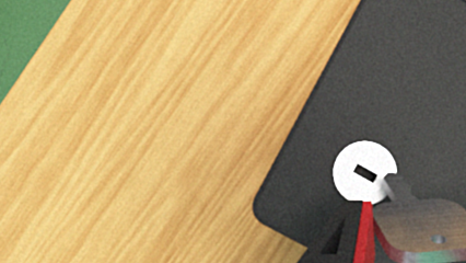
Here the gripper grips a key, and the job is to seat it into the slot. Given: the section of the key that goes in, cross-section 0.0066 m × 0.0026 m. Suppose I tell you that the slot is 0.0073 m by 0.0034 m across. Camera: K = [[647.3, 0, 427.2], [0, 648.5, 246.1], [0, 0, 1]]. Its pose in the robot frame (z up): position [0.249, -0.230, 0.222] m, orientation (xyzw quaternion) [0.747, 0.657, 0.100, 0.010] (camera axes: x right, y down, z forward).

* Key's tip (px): (390, 176)
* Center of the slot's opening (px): (365, 173)
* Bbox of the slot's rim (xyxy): [351, 162, 378, 184]
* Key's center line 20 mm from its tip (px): (413, 209)
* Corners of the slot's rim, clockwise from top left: (357, 162), (378, 174), (373, 184), (351, 172)
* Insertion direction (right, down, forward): [-0.14, -0.15, 0.98]
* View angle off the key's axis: 31.6 deg
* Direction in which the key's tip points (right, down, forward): [-0.34, -0.52, 0.78]
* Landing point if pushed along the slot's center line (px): (387, 174)

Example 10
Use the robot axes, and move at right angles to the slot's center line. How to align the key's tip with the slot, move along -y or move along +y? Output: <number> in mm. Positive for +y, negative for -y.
-6

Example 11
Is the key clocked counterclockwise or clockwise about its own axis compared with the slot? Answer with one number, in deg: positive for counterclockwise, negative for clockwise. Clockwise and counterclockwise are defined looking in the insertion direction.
29.0

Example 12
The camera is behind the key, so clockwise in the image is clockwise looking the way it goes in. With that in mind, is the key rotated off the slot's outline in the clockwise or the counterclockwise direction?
It's rotated off in the counterclockwise direction.

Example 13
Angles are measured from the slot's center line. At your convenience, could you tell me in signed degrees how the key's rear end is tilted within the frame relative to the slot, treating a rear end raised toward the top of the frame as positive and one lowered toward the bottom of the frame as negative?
-23.5°

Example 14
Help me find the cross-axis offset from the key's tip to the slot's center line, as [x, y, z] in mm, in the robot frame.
[-1.2, -6.5, 0.0]

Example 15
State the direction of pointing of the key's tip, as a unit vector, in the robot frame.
[-0.42, -0.17, -0.89]

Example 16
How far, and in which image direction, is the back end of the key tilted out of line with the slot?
12.8° to the right

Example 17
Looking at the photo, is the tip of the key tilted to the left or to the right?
To the left.

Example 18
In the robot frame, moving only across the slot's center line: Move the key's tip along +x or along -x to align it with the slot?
-x

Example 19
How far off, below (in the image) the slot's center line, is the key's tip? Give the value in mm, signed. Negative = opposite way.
0

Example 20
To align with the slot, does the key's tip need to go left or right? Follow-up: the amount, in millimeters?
7 mm left

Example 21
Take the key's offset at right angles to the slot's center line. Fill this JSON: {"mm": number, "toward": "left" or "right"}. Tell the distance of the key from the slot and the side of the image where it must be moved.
{"mm": 7, "toward": "left"}
